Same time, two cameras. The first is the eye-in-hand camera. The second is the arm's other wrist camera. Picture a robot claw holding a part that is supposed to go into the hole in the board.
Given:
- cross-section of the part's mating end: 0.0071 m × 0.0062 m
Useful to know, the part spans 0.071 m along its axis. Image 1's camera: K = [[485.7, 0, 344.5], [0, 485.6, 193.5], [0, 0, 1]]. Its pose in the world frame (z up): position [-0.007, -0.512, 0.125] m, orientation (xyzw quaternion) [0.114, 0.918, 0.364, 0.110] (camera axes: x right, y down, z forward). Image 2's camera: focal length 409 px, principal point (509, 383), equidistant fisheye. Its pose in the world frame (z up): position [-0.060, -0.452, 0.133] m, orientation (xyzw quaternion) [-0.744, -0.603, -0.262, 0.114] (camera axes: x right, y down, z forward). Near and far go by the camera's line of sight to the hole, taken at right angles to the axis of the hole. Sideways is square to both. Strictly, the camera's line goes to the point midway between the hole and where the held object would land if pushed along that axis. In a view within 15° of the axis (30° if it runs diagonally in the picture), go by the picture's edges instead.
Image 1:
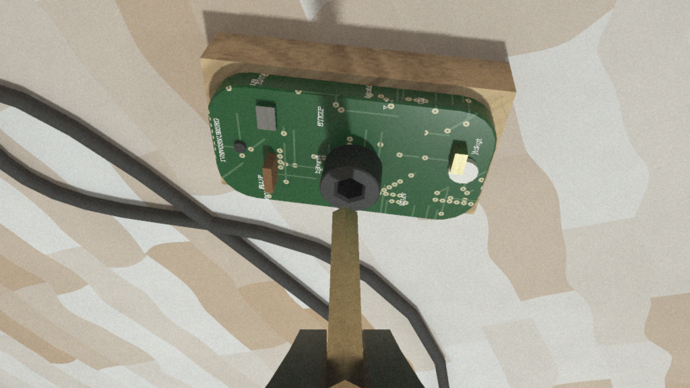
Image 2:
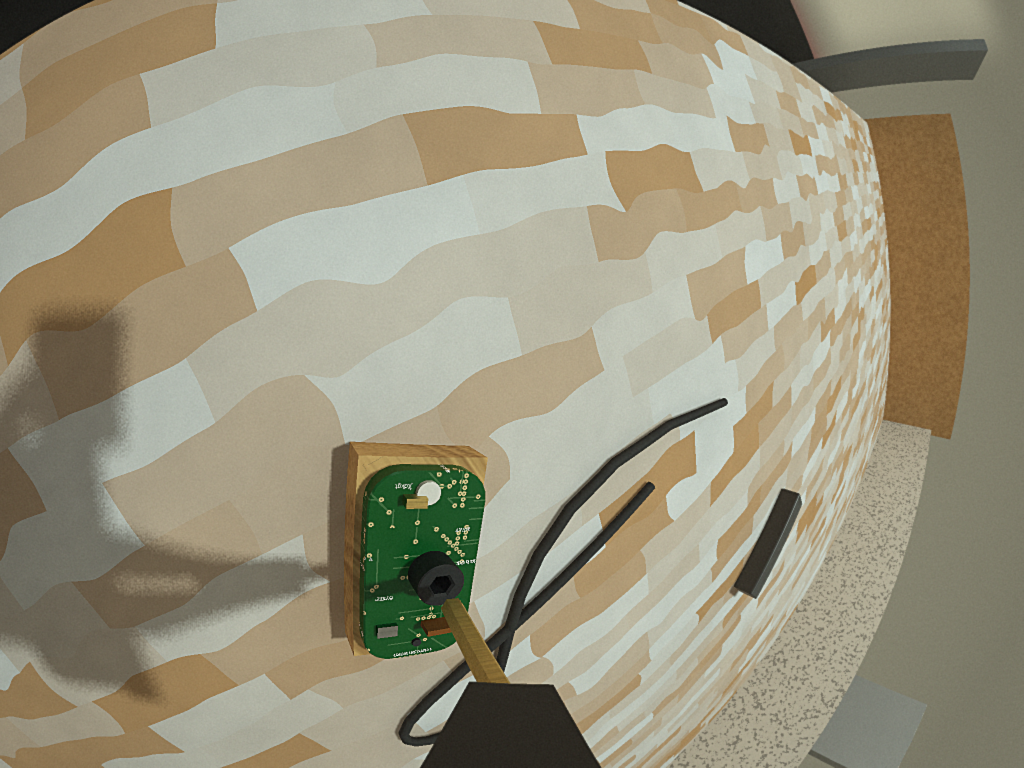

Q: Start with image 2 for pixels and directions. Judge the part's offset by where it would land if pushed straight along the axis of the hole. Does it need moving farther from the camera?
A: Yes.
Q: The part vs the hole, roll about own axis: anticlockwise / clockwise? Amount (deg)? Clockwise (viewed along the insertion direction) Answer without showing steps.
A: anticlockwise, 4°
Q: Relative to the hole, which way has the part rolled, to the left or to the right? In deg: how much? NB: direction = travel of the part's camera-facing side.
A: left, 4°
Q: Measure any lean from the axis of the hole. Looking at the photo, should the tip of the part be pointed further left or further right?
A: It should be pointed further left.
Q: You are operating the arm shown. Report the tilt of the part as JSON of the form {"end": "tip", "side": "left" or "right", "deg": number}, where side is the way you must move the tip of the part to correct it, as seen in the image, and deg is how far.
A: {"end": "tip", "side": "left", "deg": 6}
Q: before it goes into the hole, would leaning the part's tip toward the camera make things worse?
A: no
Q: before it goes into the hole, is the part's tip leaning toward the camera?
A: no
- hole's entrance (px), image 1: (349, 190)
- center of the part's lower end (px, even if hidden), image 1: (345, 216)
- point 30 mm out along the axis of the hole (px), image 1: (334, 282)
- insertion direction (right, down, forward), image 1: [0.12, -0.69, 0.71]
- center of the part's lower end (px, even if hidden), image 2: (452, 606)
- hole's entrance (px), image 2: (441, 586)
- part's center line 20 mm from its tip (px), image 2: (471, 643)
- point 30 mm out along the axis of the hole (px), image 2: (487, 644)
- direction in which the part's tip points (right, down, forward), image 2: [-0.37, -0.02, 0.93]
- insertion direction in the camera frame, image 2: [-0.53, -0.15, 0.84]
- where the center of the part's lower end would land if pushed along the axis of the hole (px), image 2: (437, 586)
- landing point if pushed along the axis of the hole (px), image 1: (349, 186)
